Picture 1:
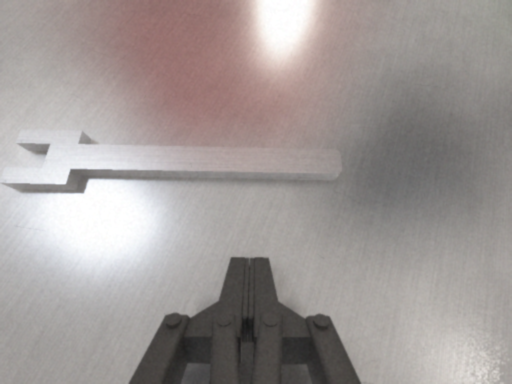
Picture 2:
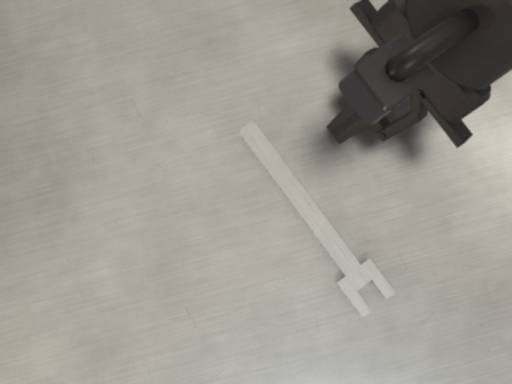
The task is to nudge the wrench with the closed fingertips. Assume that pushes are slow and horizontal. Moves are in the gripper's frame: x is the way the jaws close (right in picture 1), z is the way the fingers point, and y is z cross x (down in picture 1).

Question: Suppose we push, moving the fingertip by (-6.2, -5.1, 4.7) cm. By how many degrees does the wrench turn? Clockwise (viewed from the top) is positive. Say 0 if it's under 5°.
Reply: 0

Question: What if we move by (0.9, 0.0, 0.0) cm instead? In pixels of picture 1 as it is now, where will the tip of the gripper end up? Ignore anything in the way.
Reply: (269, 268)
